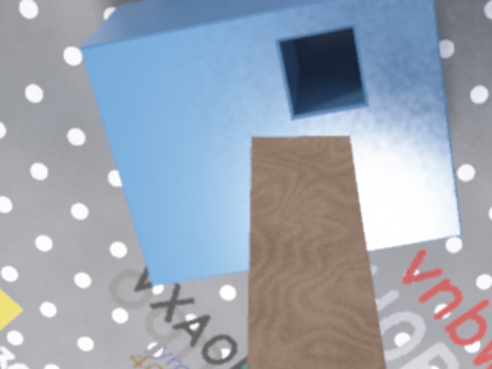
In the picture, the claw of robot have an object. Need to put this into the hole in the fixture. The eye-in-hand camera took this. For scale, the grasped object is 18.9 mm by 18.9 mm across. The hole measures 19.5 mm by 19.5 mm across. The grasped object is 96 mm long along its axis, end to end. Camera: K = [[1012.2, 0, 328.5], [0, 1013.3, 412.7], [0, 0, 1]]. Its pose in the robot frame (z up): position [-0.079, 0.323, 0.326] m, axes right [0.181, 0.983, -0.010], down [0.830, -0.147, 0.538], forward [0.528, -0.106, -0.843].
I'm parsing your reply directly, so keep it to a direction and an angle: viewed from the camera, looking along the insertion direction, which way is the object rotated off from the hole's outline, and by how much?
clockwise 11°

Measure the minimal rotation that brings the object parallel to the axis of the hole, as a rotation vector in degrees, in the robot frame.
[2, -8, 0]

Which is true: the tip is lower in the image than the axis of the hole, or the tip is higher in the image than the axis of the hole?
lower

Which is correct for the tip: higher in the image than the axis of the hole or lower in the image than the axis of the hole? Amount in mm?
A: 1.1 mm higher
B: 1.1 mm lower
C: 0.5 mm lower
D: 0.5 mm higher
B

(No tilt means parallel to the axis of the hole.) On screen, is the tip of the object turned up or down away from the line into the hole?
up

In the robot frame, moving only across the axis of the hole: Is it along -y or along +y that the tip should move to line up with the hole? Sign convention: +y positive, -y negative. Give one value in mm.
3.2

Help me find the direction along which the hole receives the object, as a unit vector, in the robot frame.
[0.00, 0.00, -1.00]

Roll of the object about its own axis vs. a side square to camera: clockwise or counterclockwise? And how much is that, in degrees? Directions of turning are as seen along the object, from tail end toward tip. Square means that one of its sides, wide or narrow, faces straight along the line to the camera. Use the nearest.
3° clockwise

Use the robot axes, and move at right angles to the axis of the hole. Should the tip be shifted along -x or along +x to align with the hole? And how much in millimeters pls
0.5 mm -x

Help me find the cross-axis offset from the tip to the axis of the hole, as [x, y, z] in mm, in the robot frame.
[-0.5, 3.2, 0.0]

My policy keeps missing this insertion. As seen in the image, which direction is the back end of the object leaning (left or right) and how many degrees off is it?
Right, 4 degrees

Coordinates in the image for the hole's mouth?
[322, 73]

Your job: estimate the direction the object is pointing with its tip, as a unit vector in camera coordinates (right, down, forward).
[-0.05, -0.64, 0.77]

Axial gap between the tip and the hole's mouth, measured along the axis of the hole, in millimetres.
Unclear from nearly end-on: roughly 63 to 92 mm. A look from the side would help.

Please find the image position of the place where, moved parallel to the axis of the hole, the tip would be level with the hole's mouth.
[311, 77]

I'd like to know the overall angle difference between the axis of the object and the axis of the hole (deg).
8
